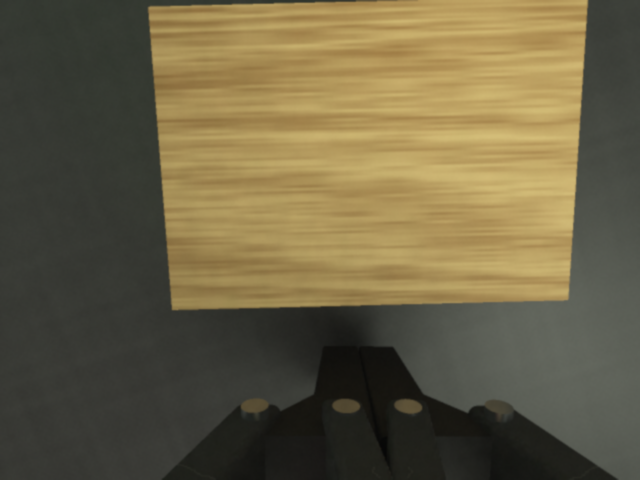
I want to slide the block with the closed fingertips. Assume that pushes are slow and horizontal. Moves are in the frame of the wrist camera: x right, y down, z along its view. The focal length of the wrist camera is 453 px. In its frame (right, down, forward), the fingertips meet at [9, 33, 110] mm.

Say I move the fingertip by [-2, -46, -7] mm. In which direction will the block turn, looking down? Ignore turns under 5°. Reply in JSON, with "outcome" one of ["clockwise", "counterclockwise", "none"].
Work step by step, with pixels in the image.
The push goes from [357, 376] to [353, 180].
In the image, it goes mostly up.
The center of mass is at [357, 162]. Projected to the push's height, it's at [351, 163].
The push's line passes through the center of mass.
Pushing up, through the center of mass, slides it with almost no turn.
Answer: {"outcome": "none"}
